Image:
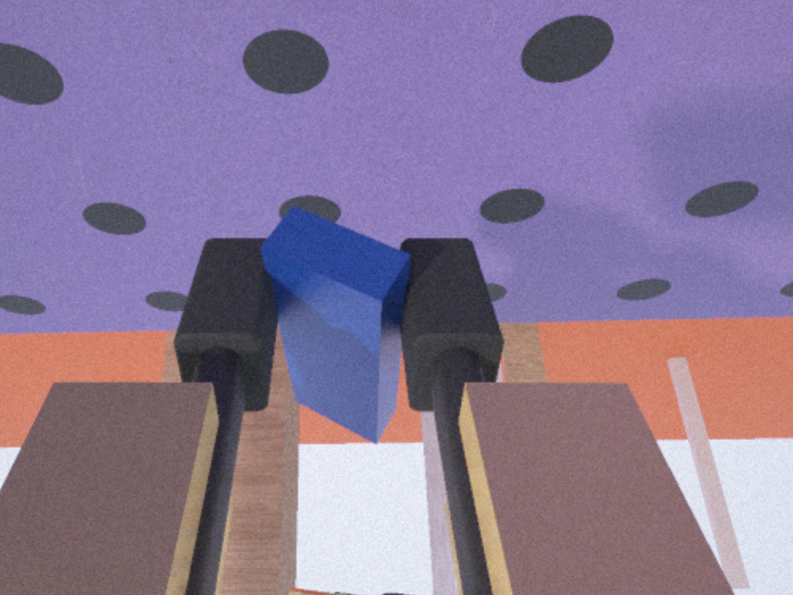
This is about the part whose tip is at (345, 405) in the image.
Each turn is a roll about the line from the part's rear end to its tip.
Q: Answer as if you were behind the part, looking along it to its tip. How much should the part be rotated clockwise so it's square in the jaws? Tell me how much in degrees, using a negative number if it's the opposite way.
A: -30

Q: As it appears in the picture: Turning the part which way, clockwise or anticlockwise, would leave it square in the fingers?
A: Anticlockwise

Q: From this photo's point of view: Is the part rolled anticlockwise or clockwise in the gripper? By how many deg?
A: Clockwise, 30°

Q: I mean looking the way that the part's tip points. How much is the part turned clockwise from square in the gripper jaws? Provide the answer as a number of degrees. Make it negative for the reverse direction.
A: +30
